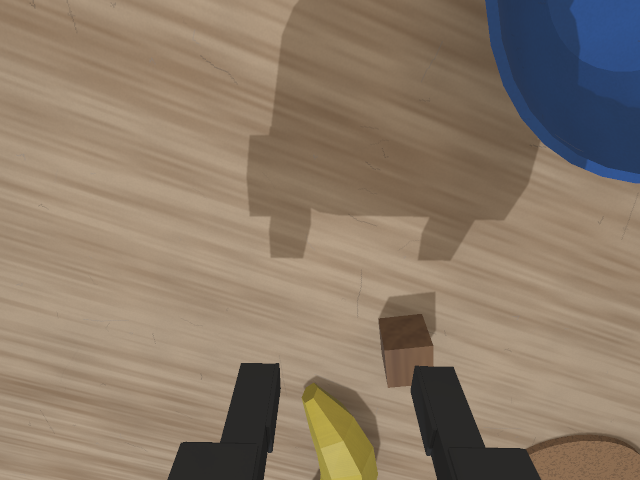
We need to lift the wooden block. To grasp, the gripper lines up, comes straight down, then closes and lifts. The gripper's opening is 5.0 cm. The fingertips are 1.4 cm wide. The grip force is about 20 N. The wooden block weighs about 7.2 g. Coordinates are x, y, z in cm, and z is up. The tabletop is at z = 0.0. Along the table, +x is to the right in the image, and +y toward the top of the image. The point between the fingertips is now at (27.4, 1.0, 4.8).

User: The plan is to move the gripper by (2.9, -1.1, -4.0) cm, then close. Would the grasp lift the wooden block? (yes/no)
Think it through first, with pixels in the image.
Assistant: Open fingertips: (349, 327) and (451, 328)
Their height above the table: 0.8 cm
Way in: clear.
The fingers overlap it by 1.5 cm from their tips.
Width at the pads: 2.2 cm
Once gripped, the pads press on it about 5° from head-on.
Weight: about 7.2 g
Center of mass: (405, 350), 1.0 cm horizontally from the middle of where it's gripped
The pads can hold that.
Answer: yes
